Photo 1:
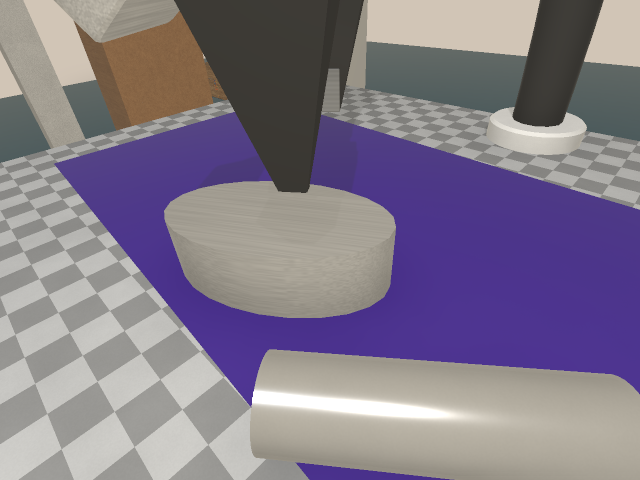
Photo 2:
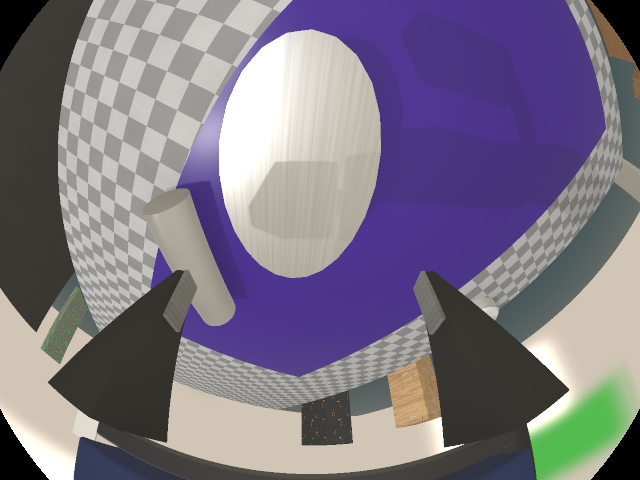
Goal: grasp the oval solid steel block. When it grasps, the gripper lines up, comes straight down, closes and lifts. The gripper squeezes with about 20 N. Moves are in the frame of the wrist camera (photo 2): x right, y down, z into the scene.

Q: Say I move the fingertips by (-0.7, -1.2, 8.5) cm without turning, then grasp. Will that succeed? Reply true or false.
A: false

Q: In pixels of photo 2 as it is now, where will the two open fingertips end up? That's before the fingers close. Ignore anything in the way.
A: (242, 245) and (362, 246)

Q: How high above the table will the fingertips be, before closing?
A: 1.0 cm

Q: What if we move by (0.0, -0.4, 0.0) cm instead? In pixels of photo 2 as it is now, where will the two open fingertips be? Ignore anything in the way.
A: (193, 268) and (416, 269)

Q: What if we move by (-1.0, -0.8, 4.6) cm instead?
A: (217, 253) and (369, 254)

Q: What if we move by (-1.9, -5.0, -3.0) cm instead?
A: (121, 147) and (393, 124)

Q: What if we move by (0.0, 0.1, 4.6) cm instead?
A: (232, 268) and (386, 268)
